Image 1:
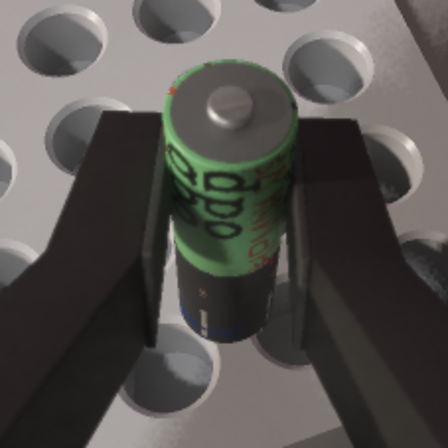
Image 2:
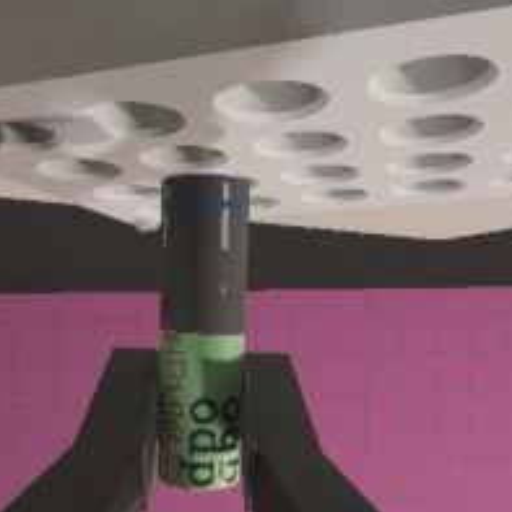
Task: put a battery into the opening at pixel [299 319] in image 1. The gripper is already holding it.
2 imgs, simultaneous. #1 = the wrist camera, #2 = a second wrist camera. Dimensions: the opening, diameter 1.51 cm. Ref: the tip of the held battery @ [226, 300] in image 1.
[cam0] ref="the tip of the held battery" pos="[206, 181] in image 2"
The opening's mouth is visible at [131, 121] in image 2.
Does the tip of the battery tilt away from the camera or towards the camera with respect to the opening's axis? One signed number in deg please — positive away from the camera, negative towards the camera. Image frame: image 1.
-1.8

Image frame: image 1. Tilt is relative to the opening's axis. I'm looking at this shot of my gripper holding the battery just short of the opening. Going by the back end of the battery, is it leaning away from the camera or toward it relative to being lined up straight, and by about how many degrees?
Away from the camera, 1.8°

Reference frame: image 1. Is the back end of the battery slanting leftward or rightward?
It slants rightward.

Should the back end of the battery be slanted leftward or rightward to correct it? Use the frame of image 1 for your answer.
It should be slanted leftward.

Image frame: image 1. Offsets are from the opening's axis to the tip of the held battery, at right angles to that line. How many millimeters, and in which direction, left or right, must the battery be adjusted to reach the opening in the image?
12 mm, right
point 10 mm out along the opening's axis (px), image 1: [300, 296]
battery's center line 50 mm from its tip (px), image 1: [231, 110]
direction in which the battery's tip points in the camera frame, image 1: [-0.07, 0.46, 0.88]
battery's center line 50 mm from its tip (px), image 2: [198, 479]
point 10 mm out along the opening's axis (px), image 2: [135, 187]
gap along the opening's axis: 9 mm
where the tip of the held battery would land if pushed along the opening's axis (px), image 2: [204, 120]
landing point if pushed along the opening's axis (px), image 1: [228, 321]

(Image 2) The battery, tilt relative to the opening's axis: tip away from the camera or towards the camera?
towards

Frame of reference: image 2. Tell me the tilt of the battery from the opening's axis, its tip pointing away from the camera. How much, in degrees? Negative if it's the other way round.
-2.1
